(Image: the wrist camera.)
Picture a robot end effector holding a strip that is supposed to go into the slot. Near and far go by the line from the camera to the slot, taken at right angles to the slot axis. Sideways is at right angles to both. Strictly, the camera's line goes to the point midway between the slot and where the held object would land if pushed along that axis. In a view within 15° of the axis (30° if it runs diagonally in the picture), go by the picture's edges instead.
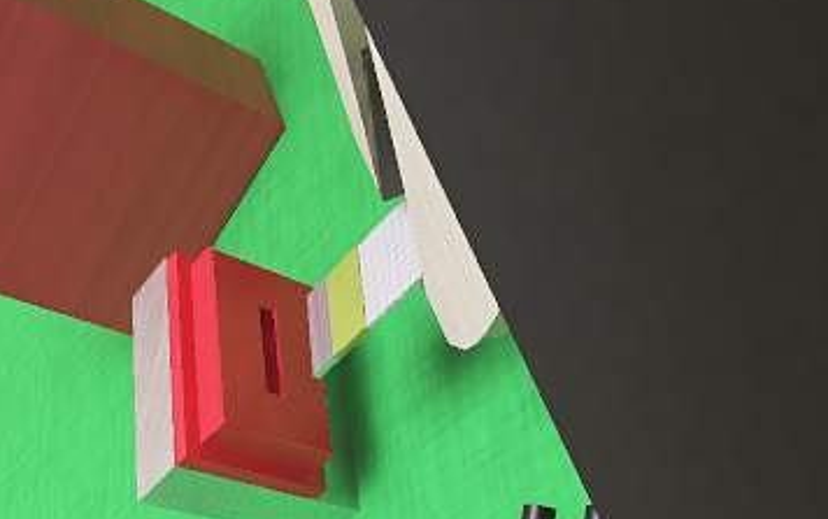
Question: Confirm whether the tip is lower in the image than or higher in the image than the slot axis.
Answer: lower
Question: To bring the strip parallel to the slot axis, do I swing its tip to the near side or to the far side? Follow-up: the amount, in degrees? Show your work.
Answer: If it were straight, the strip would be seen about 51° from end-on
It's seen about 53° from end-on
Its rear end leans 53 - 51 = 2° to the far side, so its tip points to the near side
Answer: far side, 2°
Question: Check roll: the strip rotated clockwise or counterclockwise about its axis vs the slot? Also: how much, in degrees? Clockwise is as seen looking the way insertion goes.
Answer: clockwise, 3°
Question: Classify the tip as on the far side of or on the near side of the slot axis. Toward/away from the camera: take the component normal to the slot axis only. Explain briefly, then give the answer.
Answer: Tip at (312, 336), slot at (271, 349)
Gap along the axis ≈ 11.4 mm
Pushed straight in, it lands at (261, 386)
Its miss has a component of 33.6 px to the near side
Scale that way ≈ 5.34 px/mm
Offset = 33.6 / 5.34 = 6.3 mm
Answer: near side
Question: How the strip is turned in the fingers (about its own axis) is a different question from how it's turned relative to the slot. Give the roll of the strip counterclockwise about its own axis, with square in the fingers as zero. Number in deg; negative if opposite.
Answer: -23
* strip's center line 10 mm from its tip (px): (364, 286)
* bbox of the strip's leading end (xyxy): [306, 296, 319, 378]
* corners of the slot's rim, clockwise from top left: (261, 305), (274, 310), (282, 394), (268, 390)
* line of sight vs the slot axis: 49°
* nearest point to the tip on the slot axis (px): (322, 298)
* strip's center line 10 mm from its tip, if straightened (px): (363, 288)
